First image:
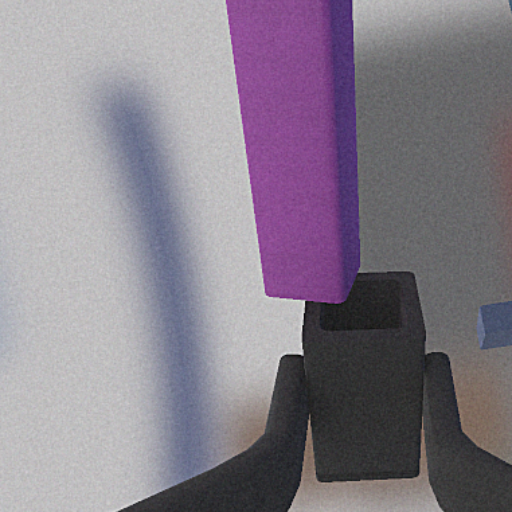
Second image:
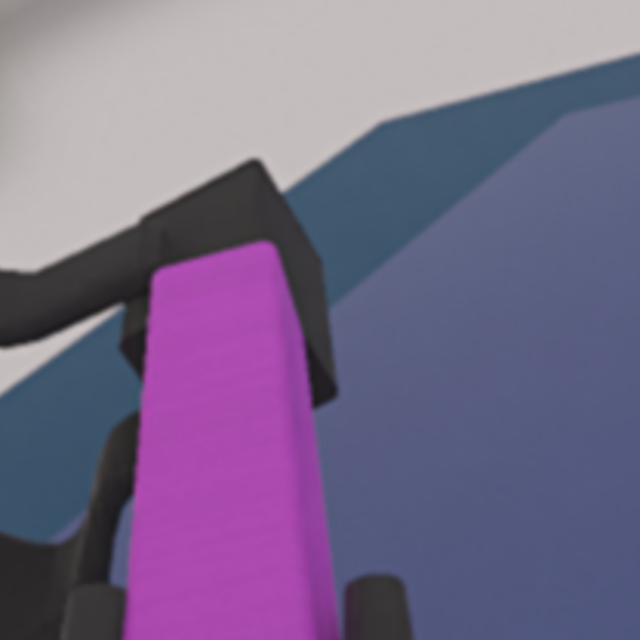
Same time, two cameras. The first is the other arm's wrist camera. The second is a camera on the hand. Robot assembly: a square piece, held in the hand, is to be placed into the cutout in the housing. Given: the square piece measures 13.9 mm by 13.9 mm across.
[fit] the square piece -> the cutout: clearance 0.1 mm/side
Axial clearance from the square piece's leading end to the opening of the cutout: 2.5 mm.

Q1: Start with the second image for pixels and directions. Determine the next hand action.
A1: Roll the square piece 13° anticlockwise, as seen from its rear end. Shift the square piece 9.3 mm further from the camera. Then push it straight in.
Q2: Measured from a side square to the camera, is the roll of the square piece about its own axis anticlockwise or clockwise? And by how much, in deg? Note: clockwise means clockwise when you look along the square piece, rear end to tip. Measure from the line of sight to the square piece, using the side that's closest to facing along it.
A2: Anticlockwise, 15°
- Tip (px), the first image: (314, 278)
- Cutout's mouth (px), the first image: (362, 303)
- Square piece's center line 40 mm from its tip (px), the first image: (294, 30)
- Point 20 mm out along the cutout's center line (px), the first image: (359, 195)
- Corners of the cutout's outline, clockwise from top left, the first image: (322, 282), (400, 279), (408, 328), (318, 331)
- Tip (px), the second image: (229, 310)
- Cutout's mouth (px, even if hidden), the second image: (230, 370)
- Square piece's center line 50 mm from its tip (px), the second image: (237, 619)
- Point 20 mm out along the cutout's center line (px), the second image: (229, 472)
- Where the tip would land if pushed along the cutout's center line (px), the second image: (229, 299)
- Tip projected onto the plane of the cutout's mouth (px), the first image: (315, 290)
